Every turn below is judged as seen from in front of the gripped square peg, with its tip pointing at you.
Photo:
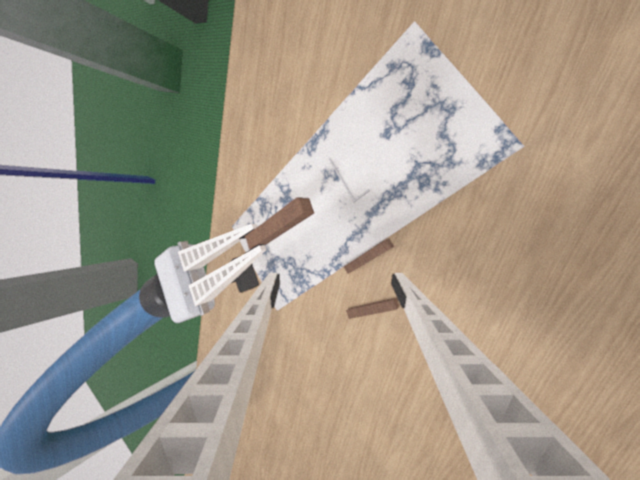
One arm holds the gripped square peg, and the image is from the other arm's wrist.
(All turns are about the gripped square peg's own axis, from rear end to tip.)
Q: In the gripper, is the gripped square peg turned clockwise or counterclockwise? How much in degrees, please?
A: Clockwise, 5°
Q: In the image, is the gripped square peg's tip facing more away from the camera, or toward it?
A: Toward
